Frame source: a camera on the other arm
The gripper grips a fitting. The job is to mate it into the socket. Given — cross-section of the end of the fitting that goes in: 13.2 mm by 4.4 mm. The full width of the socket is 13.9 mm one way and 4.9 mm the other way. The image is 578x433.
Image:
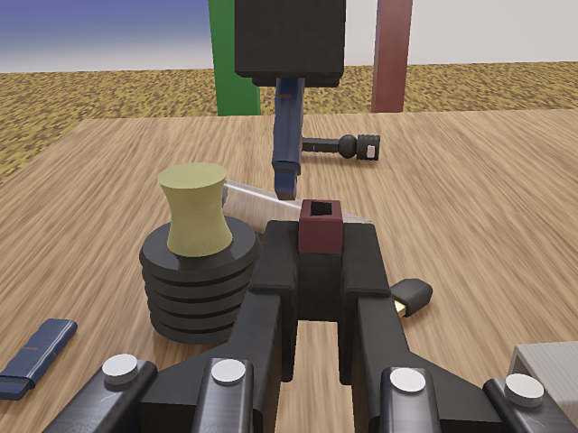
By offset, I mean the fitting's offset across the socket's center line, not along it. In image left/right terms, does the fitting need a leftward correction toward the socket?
No
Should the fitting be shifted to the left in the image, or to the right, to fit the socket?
It should be shifted to the right.
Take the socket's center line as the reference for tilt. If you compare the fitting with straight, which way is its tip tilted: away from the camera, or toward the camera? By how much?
Toward the camera, 23 degrees
